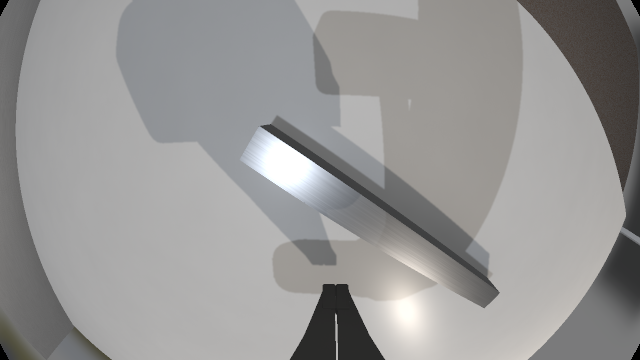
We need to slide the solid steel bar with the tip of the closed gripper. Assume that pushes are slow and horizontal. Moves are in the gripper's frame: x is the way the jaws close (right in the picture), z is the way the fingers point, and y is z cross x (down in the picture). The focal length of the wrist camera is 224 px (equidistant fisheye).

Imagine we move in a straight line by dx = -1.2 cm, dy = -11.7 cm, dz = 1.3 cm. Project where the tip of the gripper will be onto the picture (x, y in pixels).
[320, 83]

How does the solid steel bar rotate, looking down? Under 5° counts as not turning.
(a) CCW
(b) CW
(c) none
b
